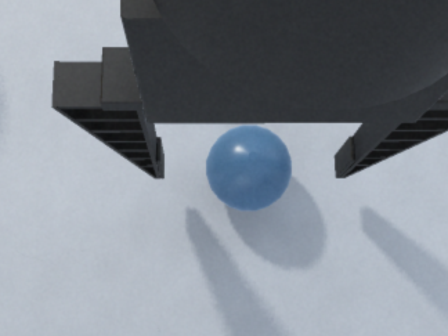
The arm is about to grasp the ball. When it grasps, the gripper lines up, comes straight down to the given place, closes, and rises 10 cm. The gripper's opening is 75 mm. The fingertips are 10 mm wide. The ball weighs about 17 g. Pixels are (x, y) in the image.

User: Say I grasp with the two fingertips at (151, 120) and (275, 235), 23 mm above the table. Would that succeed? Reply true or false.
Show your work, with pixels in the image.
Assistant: Way in: clear.
The fingers overlap it by 12 mm from their tips.
They meet a corner or a slope.
That's too steep for friction to hold.
Answer: false
